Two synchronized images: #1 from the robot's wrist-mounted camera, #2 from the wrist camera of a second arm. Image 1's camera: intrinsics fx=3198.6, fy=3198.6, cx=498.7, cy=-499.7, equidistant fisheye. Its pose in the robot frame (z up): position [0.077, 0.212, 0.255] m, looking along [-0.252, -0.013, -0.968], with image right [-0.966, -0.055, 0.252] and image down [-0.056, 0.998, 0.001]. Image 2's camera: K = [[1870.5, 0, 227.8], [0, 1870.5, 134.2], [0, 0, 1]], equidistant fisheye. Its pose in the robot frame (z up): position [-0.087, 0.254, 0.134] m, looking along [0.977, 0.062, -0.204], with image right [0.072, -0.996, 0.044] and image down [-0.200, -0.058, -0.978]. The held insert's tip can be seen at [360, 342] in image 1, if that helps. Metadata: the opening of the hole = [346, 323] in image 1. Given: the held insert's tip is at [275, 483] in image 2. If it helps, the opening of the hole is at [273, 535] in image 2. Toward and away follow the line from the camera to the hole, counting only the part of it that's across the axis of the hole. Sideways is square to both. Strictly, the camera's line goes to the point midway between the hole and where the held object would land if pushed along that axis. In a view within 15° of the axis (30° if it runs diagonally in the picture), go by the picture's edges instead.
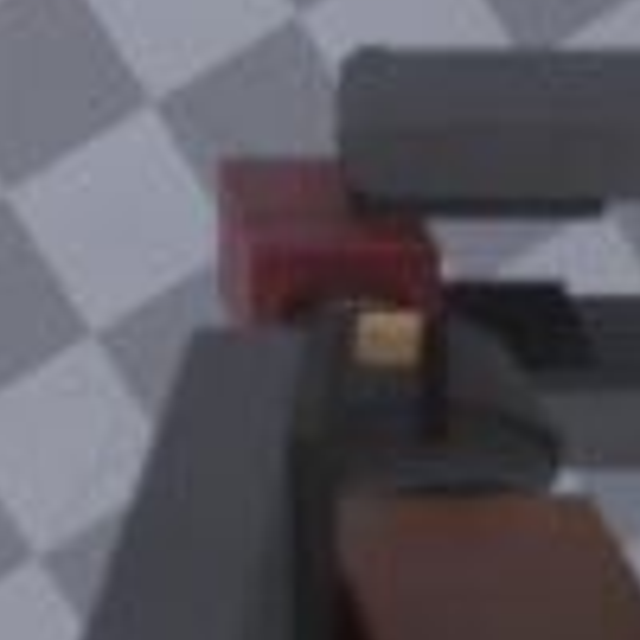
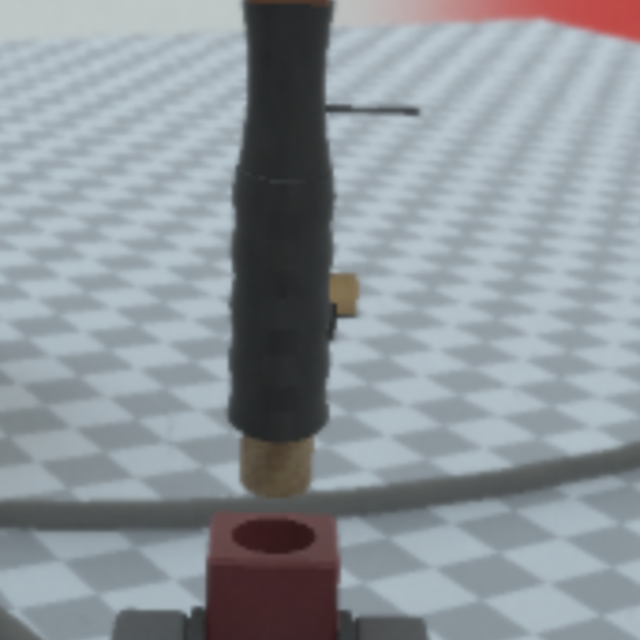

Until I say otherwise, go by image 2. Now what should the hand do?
It's lined up and straight, so push it straight in.
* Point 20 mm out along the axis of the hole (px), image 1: [393, 428]
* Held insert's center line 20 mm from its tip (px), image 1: [410, 451]
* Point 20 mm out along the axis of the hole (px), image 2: [281, 265]
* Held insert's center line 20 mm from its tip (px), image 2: [283, 208]
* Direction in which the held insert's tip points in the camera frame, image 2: [-0.02, 0.99, 0.12]
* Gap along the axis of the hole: 4.1 mm
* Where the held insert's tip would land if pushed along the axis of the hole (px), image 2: [274, 536]
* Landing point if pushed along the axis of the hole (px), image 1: [351, 322]
